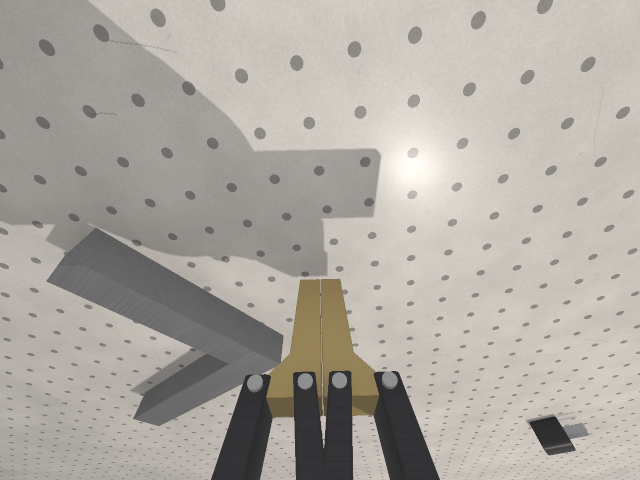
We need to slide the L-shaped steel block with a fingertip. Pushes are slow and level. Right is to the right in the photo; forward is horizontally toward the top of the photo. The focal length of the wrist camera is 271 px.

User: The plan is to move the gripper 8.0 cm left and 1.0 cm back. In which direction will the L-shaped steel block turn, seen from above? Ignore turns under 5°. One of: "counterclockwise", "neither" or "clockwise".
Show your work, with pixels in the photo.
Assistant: The push goes from [320, 291] to [151, 306].
In the photo, it goes mostly left.
The center of mass is at [192, 355]. Projected to the push's height, it's at [189, 361].
The push's line passes above the center of mass.
Pushing left, above the center of mass, turns it counterclockwise.
Answer: counterclockwise

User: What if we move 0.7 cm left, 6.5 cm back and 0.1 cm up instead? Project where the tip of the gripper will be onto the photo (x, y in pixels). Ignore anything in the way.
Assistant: [307, 366]
